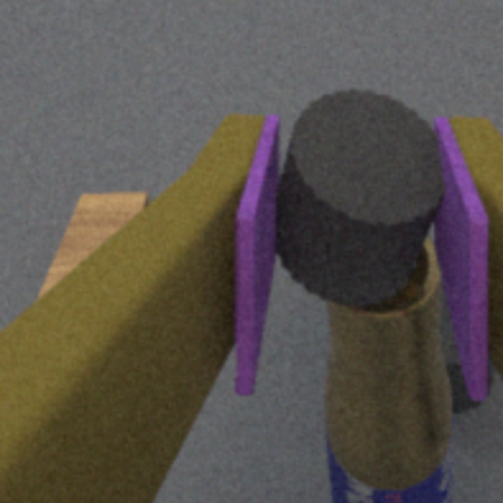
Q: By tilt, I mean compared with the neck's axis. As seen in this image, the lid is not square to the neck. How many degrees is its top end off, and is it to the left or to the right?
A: 15 degrees, to the right

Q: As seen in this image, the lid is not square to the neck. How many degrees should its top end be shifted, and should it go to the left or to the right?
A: 15 degrees, to the left

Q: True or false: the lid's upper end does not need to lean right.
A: true

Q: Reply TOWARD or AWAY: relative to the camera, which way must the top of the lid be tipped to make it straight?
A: AWAY

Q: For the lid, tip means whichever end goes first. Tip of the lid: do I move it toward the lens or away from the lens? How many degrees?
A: Toward the lens, 6°

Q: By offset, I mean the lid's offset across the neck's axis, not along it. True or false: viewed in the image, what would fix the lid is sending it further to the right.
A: True

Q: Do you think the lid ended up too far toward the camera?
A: No

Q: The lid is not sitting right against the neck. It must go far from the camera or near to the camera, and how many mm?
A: Near to the camera, by 1.1 mm.

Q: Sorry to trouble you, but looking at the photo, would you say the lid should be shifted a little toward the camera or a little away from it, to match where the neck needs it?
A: toward
